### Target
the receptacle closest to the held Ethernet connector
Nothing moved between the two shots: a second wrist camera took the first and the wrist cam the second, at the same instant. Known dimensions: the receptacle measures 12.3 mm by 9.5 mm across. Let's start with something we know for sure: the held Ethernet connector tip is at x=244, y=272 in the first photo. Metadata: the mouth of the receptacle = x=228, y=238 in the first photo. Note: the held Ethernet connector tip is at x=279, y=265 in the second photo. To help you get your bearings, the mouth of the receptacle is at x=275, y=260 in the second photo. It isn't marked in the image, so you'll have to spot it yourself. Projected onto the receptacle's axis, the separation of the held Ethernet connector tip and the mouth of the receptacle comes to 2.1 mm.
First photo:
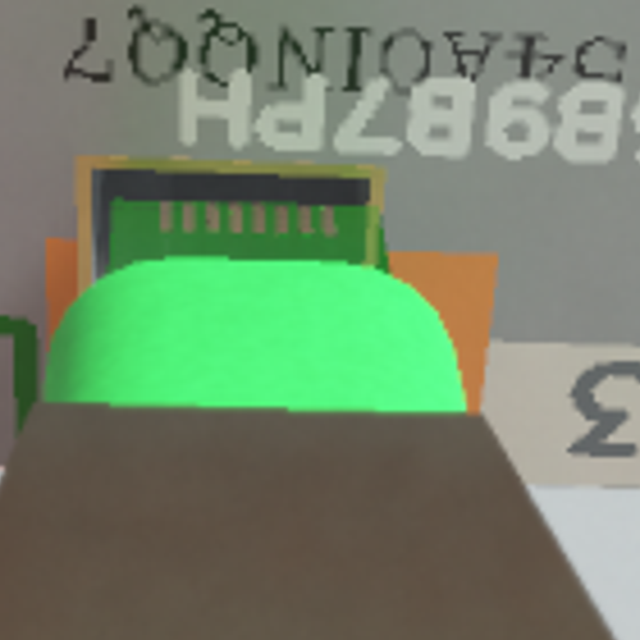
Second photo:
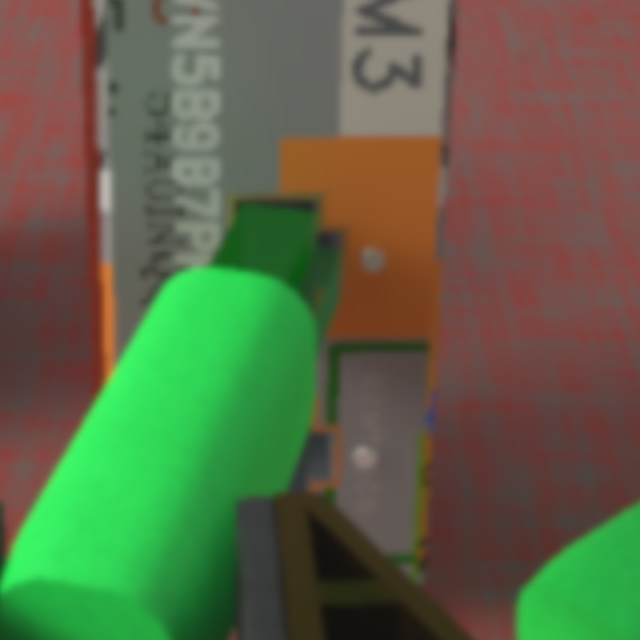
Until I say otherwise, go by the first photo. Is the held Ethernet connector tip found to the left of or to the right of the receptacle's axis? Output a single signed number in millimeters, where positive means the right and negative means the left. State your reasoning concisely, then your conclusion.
Tip at x=244, y=272, receptacle at x=228, y=238
Gap along the axis ≈ 2.1 mm
Pushed straight in, it lands at x=244, y=243
Its miss has a component of 16.1 px to the right
Scale that way ≈ 22.4 px/mm
Offset = 16.1 / 22.4 = 0.7 mm
=> +0.7

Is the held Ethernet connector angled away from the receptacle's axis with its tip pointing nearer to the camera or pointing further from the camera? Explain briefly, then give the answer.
Tip at x=244, y=272
10 mm back along its center line: x=248, y=360
If it were straight, that would be at x=240, y=420
The difference has a component of 53.6 px nearer to the camera
At about 18.45 px/mm, that's 53.6 / 18.45 = 2.9 mm
Its back end leans asin(2.9 / 10) = 17° that way, so its tip points further from the camera
=> further

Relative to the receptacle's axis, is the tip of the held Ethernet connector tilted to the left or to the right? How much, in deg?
1° left
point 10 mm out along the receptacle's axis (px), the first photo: x=224, y=383
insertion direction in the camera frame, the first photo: [0.00, -0.69, 0.72]
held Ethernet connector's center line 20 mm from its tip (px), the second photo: x=220, y=390
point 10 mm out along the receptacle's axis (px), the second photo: x=282, y=322
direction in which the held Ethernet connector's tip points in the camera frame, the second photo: [0.28, -0.34, 0.90]
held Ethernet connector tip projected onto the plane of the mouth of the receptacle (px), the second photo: x=277, y=253

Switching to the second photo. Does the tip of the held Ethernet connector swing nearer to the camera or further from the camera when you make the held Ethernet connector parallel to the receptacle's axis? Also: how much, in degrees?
3° nearer
